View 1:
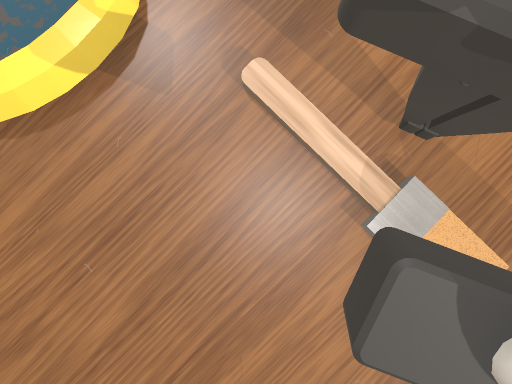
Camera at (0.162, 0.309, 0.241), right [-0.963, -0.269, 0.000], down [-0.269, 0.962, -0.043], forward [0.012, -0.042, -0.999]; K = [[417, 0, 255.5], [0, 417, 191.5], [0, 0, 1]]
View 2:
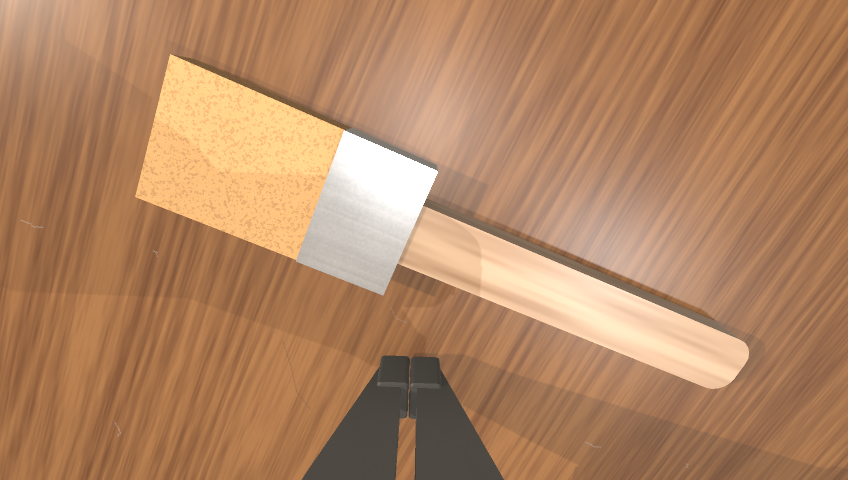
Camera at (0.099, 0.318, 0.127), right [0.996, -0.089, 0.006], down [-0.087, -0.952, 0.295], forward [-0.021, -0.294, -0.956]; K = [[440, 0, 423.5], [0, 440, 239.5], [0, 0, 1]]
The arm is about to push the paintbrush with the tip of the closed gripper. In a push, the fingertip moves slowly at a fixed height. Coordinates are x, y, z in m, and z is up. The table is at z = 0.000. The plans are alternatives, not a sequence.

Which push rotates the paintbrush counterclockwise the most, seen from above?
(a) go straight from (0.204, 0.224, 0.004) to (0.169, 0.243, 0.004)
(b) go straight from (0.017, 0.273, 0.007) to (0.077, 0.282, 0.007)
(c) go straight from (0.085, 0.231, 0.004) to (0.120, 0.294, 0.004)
(c)

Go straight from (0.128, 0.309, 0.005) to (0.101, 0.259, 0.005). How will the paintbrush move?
It slides, and turns clockwise by about 25° (seen from above).

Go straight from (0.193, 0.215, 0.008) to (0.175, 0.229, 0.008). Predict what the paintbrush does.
It slides along with almost no turn.

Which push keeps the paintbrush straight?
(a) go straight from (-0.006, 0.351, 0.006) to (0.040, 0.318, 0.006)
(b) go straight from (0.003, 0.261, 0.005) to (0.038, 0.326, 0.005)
(a)
